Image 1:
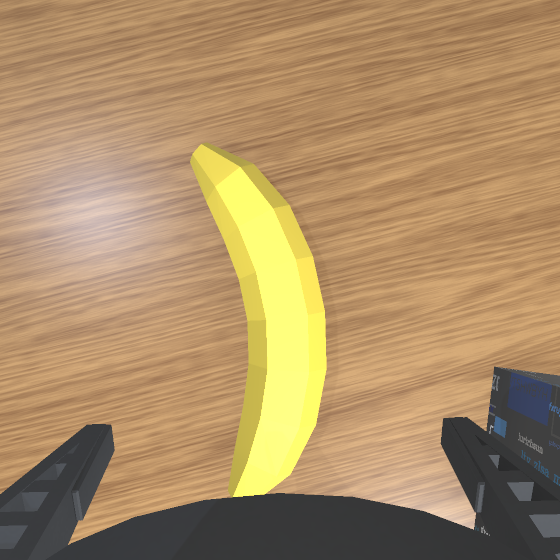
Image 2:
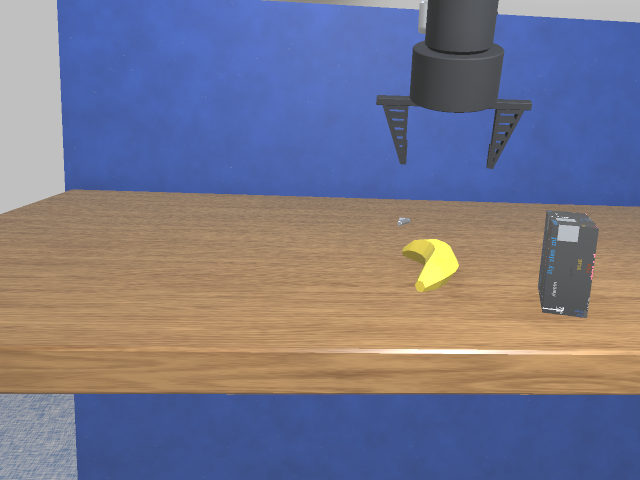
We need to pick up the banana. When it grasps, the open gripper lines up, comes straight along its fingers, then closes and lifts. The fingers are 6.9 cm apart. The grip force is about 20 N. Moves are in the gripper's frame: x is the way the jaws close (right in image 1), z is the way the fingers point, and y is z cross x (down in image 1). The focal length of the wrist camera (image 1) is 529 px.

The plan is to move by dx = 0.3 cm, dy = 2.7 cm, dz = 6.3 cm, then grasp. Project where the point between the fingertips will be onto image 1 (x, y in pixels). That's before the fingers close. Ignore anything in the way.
(286, 393)

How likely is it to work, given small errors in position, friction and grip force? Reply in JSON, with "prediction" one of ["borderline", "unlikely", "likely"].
{"prediction": "unlikely"}
